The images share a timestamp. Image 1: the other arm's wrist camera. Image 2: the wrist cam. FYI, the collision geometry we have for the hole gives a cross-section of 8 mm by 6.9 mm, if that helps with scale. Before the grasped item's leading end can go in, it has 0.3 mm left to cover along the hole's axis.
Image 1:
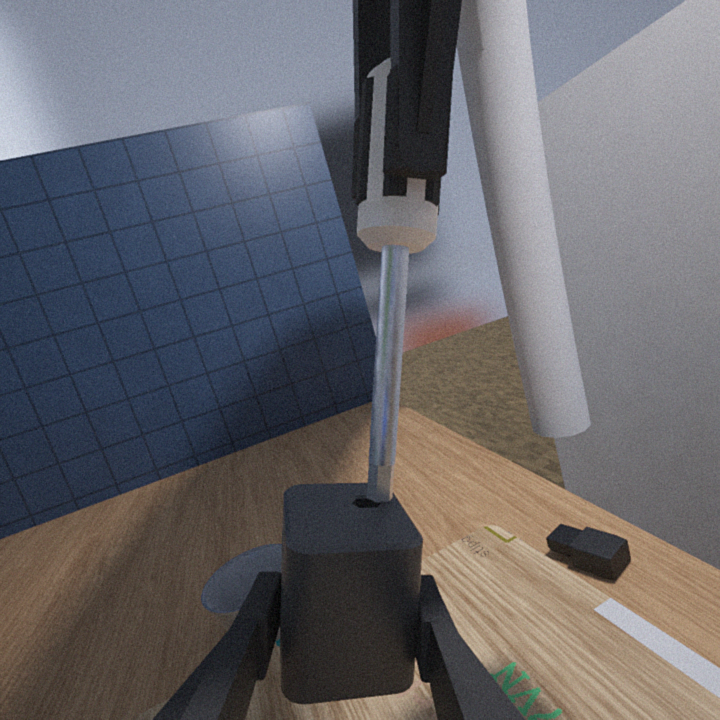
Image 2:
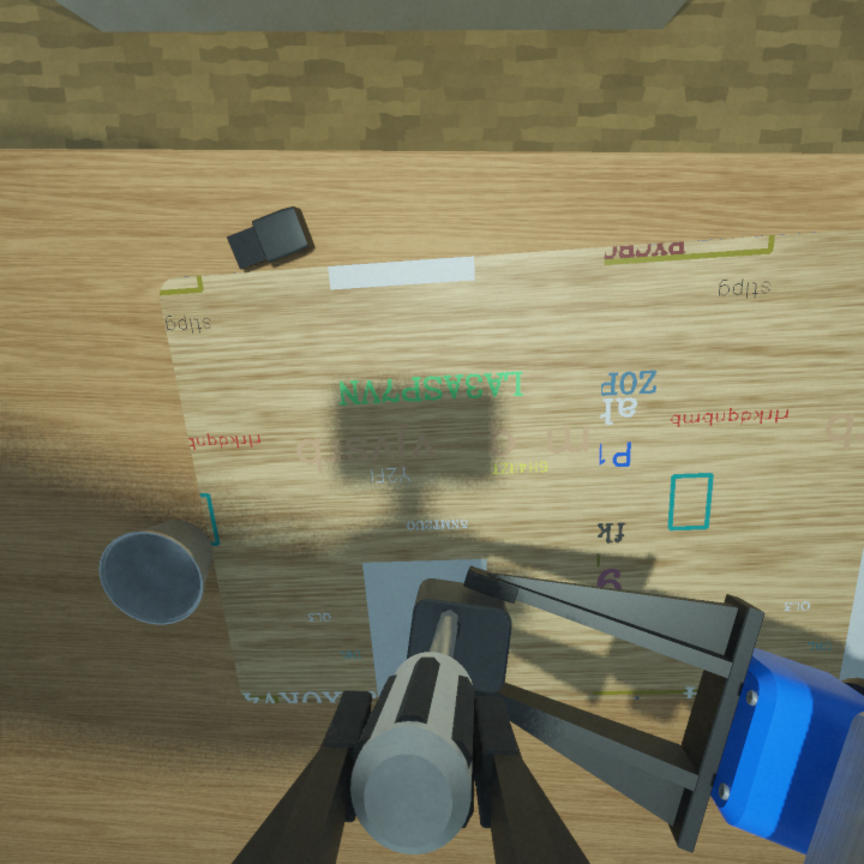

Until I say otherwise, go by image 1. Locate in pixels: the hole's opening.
[365, 501]
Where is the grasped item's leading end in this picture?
[379, 499]
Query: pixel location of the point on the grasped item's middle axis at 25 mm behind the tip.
[385, 406]
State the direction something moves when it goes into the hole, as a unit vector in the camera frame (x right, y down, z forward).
[-0.05, 0.99, 0.10]
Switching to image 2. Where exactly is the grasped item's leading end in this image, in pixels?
[449, 618]
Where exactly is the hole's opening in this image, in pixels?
[448, 628]
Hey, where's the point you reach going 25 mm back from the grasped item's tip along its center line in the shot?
[444, 639]
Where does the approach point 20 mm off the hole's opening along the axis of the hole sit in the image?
[448, 647]
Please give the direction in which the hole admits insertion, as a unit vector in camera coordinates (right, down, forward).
[0.04, 0.05, 1.00]
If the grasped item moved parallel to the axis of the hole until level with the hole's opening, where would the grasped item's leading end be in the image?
[449, 618]
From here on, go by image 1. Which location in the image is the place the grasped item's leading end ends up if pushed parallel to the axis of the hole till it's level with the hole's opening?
[379, 500]
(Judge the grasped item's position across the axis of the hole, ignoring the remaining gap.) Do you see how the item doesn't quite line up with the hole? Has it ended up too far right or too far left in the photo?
It's ended up too far right.
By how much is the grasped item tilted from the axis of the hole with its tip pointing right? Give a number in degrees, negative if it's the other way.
-1
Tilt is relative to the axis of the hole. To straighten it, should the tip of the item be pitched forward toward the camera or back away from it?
The tip should be pitched back away from the camera.
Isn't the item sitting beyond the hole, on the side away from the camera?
Yes
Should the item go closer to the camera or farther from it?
Closer
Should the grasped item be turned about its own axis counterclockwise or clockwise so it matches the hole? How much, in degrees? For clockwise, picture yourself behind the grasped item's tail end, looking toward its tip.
2° clockwise
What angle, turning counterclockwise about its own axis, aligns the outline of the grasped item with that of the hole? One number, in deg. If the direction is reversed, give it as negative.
-2
